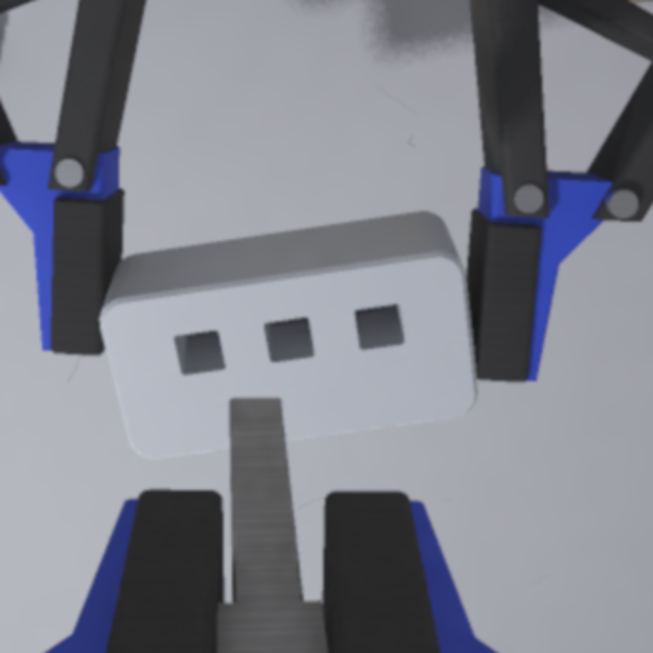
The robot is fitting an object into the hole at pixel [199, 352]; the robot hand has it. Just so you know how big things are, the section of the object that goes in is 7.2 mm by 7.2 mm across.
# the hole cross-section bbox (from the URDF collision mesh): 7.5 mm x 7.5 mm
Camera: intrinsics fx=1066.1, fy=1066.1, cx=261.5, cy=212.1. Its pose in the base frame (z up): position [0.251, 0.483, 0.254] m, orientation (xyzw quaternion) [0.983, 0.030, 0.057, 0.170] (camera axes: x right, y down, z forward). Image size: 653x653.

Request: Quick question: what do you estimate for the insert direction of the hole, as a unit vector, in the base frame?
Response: [0.11, 0.03, -0.99]

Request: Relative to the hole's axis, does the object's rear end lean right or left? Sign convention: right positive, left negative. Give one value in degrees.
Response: 3

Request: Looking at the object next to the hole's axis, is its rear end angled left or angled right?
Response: Right

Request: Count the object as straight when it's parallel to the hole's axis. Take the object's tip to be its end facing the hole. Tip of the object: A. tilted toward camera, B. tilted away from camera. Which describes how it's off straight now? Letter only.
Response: B

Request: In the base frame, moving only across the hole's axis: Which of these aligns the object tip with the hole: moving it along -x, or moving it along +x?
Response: -x

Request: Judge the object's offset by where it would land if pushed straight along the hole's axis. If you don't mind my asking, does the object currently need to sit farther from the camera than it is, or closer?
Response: farther

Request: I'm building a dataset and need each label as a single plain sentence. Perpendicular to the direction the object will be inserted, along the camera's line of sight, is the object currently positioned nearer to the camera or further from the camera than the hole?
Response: It is positioned nearer to the camera.

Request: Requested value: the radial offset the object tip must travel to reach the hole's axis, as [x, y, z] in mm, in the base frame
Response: [-9.0, -5.5, -1.1]

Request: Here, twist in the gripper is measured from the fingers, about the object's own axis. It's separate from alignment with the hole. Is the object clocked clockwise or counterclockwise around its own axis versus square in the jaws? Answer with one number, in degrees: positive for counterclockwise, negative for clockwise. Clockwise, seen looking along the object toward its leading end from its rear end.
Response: 0

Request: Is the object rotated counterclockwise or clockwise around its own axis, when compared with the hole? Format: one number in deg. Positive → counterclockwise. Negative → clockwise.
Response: -9

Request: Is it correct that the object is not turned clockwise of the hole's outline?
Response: No

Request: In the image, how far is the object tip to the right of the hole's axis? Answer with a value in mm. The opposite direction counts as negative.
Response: 9.1

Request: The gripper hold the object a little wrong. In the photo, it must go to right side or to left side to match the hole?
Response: Left side

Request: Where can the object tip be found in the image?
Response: [255, 420]

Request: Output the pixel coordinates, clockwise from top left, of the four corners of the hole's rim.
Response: [172, 335], [218, 329], [226, 369], [181, 375]

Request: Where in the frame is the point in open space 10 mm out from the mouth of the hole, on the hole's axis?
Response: [195, 383]

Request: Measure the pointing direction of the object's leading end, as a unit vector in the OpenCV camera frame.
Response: [-0.04, -0.33, 0.94]

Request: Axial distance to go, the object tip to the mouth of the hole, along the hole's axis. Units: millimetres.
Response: 28.2 mm

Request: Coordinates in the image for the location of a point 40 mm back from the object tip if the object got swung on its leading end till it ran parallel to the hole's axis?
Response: [249, 632]

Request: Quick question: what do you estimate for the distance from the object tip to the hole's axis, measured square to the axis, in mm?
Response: 10.6 mm
